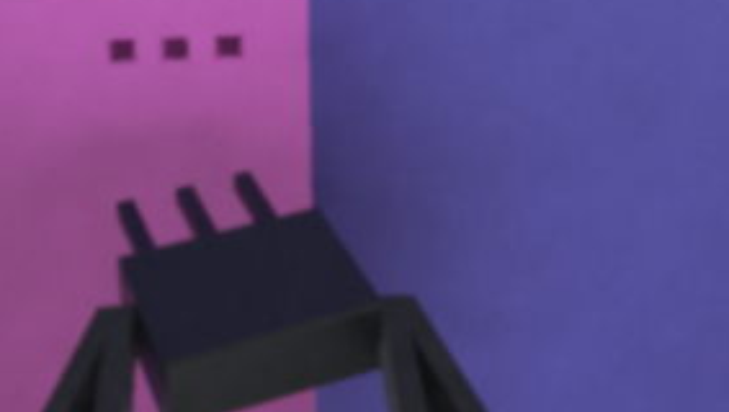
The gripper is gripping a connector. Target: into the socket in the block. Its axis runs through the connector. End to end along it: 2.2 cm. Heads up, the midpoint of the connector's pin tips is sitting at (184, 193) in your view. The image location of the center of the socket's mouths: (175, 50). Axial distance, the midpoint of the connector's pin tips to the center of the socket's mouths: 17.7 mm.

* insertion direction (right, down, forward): [-0.02, -0.39, 0.92]
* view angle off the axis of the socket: 30 deg
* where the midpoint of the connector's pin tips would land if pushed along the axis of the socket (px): (188, 80)
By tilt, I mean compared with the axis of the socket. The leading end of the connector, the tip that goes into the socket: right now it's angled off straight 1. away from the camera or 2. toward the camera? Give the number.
1
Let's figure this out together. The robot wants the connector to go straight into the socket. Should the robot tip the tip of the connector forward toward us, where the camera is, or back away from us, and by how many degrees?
Forward toward us, 2 degrees.
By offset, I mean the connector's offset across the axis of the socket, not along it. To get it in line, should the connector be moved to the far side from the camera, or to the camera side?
To the camera side, 3.3 mm.
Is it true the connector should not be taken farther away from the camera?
Yes
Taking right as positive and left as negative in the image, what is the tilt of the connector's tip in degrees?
-19°
